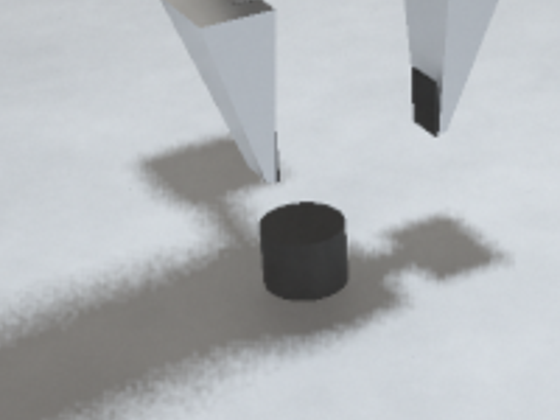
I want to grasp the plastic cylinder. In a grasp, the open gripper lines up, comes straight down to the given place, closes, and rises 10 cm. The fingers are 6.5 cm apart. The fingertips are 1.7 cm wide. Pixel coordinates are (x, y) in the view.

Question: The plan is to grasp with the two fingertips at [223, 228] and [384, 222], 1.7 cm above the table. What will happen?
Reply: It's held firmly, and lifts cleanly.
